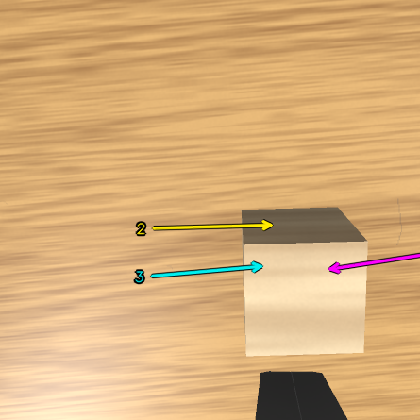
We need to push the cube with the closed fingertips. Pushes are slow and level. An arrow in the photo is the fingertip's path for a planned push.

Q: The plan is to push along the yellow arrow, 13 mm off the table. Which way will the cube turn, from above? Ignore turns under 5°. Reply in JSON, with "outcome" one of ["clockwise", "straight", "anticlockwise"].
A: {"outcome": "clockwise"}
